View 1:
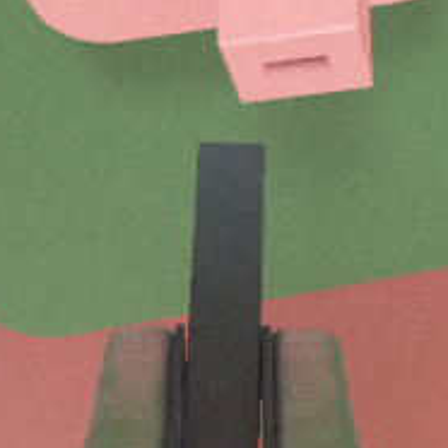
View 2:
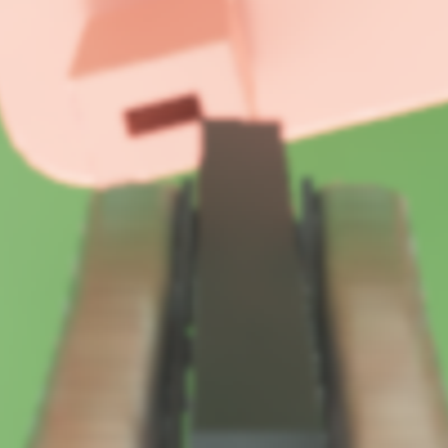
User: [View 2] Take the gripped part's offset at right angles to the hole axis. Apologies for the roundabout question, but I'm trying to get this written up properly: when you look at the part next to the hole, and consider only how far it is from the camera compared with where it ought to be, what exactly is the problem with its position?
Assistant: It's too close to the camera
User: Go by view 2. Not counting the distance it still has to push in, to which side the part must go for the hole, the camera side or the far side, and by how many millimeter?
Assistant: To the far side, 2 mm.
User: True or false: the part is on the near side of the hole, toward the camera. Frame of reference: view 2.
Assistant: True
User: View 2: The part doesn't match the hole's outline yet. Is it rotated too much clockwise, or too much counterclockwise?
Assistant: It's rotated too much clockwise.
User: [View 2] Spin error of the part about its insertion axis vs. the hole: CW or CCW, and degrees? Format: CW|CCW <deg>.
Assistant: CW 15
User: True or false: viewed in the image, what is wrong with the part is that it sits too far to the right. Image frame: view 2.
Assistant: True
